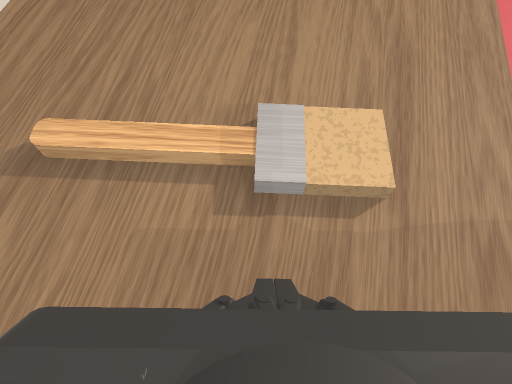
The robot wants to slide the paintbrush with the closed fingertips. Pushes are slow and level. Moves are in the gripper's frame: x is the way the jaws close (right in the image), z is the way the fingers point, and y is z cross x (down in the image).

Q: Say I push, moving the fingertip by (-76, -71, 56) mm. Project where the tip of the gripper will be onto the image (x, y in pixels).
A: (137, 124)

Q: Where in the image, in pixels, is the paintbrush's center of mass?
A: (251, 146)

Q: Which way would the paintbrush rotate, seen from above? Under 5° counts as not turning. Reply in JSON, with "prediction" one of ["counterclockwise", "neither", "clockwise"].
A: {"prediction": "clockwise"}

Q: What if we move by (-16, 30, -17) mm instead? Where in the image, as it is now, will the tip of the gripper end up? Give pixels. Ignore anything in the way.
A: (235, 373)

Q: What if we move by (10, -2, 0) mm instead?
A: (296, 283)
